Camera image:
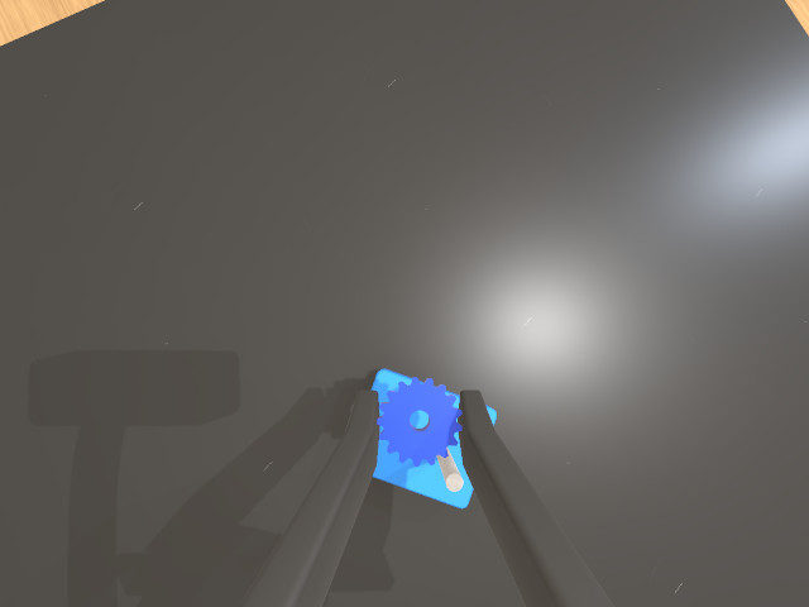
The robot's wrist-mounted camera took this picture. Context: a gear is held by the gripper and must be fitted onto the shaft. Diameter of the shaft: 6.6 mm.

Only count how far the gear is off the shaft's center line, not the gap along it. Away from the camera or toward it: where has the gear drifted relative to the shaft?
Toward it
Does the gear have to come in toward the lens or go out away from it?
out
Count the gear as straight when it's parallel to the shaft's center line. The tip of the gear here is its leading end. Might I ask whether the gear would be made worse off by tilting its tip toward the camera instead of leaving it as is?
No
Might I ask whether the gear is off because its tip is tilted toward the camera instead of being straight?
No
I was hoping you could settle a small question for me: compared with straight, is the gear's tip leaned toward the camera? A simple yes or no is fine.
No
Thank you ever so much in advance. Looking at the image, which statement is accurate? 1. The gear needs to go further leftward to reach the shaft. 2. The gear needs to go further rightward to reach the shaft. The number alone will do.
2
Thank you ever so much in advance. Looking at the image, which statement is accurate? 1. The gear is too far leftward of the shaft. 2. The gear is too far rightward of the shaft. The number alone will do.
1
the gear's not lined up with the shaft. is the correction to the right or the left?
to the right
